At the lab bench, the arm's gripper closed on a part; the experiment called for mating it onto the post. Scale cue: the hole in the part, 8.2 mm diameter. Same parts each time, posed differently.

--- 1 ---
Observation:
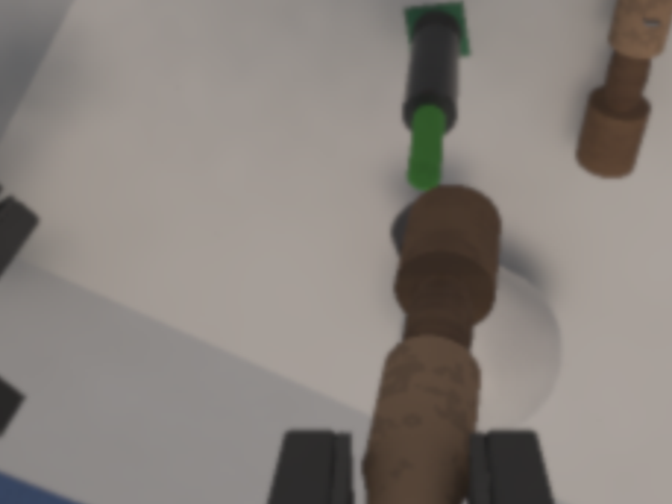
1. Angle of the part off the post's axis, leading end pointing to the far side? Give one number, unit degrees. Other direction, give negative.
0
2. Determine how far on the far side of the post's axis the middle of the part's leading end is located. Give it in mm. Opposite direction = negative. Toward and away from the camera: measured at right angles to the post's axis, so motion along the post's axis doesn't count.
-2.9

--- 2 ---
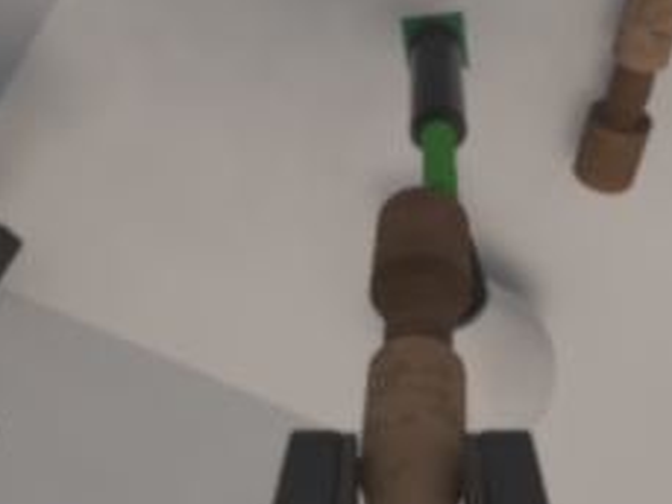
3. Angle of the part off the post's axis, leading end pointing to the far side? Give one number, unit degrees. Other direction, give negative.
0
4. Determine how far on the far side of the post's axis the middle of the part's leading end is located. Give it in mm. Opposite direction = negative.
-0.6

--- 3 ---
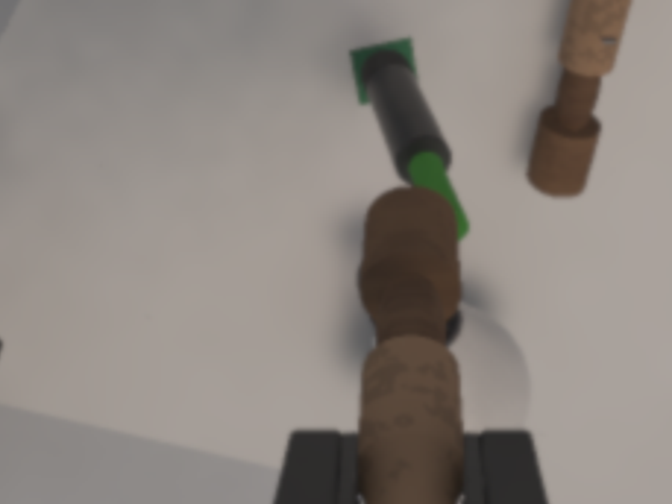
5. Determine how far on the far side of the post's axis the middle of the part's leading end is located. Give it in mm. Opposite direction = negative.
-8.0

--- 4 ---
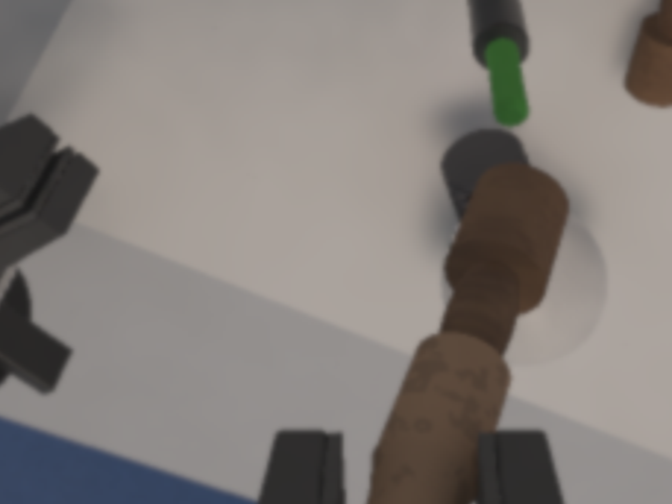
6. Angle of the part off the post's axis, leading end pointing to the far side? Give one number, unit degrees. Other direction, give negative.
0
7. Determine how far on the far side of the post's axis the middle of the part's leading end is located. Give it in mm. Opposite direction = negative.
3.1
